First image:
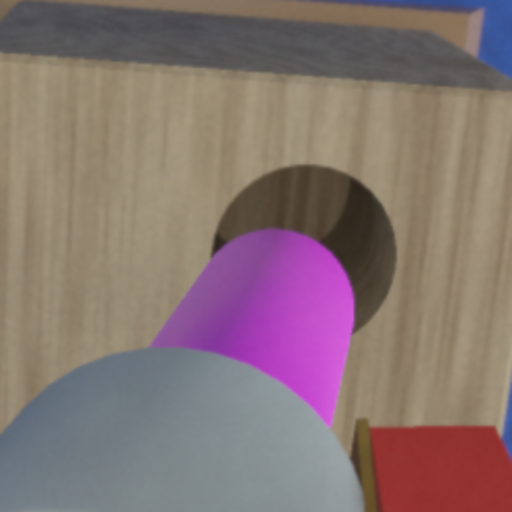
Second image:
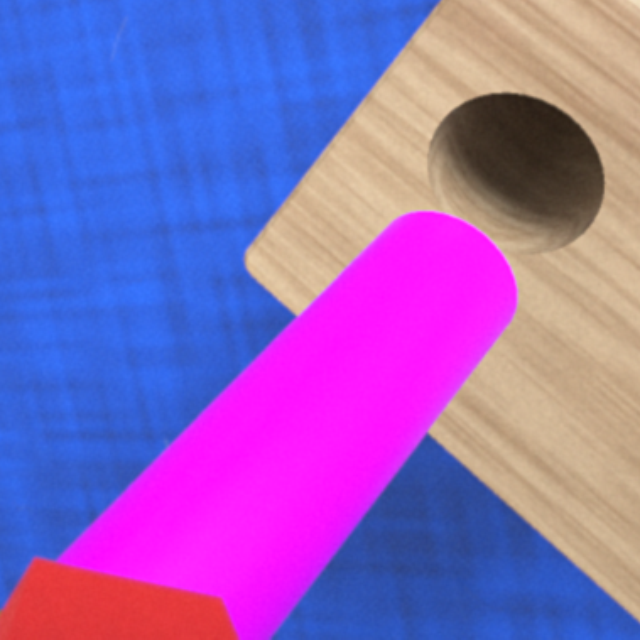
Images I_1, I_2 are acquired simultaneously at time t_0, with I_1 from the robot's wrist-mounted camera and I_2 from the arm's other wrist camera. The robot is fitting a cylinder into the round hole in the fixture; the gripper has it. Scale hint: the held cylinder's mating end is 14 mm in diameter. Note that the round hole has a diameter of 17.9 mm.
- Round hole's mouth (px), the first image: (303, 259)
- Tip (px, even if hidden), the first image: (274, 309)
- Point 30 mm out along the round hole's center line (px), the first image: (336, 343)
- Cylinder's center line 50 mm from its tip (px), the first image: (198, 481)
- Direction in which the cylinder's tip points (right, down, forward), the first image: [0.13, -0.38, 0.92]
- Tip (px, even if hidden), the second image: (448, 272)
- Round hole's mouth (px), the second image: (512, 175)
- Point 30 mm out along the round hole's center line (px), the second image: (408, 311)
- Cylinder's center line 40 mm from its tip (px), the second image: (199, 559)
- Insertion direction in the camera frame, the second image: [0.54, -0.35, 0.77]
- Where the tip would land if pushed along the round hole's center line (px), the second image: (497, 206)
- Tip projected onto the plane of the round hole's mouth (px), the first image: (262, 268)

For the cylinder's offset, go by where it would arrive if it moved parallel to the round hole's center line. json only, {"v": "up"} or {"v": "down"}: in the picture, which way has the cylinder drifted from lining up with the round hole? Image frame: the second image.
{"v": "down"}

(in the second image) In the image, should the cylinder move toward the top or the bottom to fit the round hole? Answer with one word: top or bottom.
top

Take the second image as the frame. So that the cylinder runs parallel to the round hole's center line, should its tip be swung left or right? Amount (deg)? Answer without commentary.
Left, 6.2 degrees

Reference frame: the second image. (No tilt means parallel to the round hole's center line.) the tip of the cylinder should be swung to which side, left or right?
left

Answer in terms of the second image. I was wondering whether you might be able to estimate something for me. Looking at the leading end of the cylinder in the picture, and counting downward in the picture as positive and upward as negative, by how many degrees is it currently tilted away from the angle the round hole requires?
-7.2°

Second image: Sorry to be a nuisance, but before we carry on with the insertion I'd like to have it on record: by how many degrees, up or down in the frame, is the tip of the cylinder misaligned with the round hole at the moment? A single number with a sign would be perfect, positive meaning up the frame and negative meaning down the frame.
+7.2°

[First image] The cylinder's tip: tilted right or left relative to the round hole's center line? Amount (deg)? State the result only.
Right, 9.2 degrees

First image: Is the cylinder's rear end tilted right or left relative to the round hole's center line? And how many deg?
Left, 9.2 degrees
